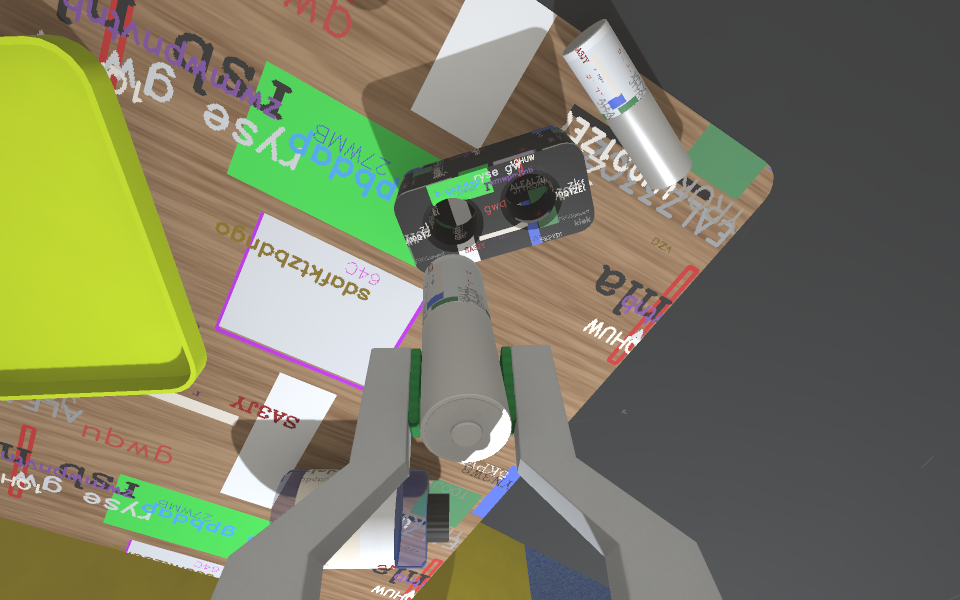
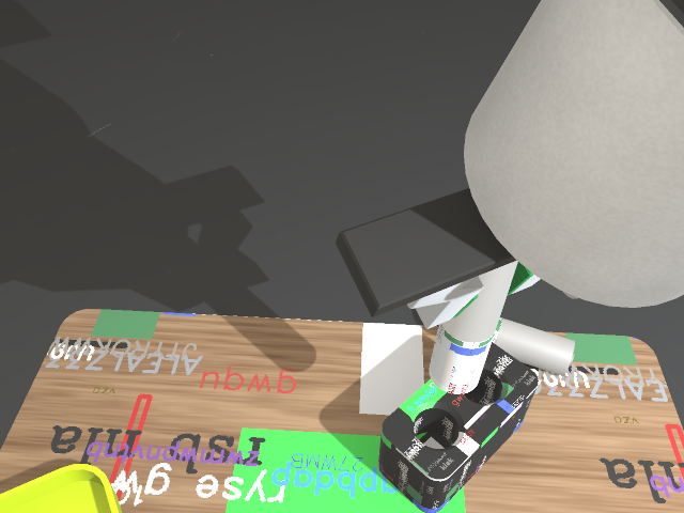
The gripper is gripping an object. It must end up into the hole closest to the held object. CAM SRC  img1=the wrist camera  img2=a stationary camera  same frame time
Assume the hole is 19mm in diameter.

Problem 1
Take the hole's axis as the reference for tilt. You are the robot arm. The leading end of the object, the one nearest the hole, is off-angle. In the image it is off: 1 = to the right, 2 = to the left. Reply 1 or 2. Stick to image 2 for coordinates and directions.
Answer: 2
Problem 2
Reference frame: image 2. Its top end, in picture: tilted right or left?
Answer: right
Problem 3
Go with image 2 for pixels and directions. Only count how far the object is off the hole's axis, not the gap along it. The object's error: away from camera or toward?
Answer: Toward the camera.
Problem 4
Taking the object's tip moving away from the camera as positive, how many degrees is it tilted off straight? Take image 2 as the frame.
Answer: -1.9°
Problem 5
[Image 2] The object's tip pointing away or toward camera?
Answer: toward
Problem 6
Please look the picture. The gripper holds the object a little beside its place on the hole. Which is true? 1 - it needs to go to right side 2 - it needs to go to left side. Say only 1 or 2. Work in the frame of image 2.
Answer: 2
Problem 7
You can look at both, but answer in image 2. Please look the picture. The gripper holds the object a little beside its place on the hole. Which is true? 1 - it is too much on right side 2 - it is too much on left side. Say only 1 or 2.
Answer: 1
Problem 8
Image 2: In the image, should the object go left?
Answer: Yes
